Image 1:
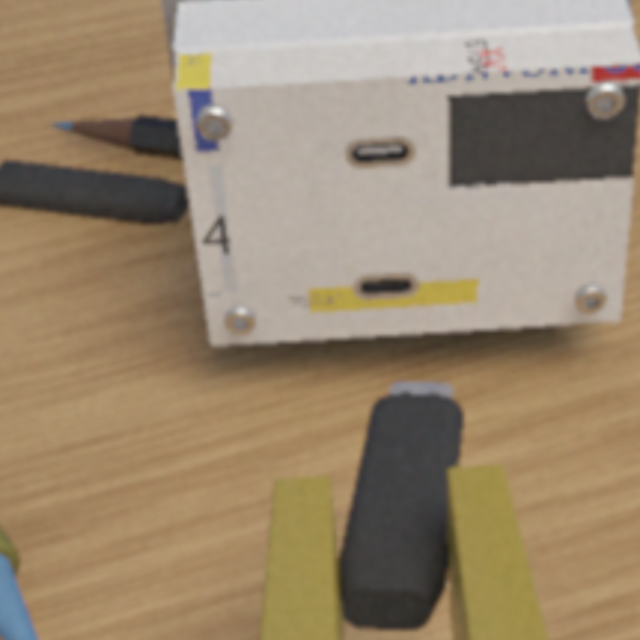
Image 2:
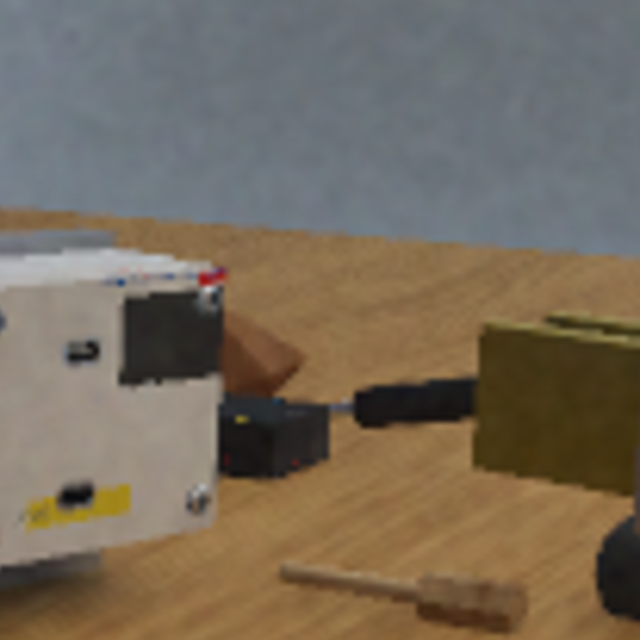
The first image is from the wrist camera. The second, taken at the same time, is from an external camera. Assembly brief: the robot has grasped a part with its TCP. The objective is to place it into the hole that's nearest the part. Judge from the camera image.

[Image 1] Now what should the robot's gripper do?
Tilt the part's tail end 7° right and 13° to the far side, pivoting on its tip. Move the part 2.3 mm left and 3.1 mm to the near side. Then slide it straight in.
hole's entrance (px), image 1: (380, 152)
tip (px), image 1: (421, 390)
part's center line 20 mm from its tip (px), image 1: (409, 469)
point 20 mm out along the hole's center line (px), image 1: (387, 225)
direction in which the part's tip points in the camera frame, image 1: [0.10, -0.52, 0.85]
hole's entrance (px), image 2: (82, 352)
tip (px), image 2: (344, 409)
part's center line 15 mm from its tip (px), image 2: (412, 403)
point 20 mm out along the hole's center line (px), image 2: (172, 366)
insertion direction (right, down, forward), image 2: [-0.76, -0.14, 0.64]
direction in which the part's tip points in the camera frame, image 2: [-0.65, 0.05, 0.76]
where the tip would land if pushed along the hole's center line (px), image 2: (91, 368)
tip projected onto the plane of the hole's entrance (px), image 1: (397, 168)
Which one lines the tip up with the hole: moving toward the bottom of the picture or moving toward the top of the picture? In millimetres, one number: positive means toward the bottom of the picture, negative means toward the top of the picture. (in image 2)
-2.5
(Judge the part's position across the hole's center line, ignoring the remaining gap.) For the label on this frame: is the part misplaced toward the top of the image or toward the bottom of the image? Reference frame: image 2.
Bottom
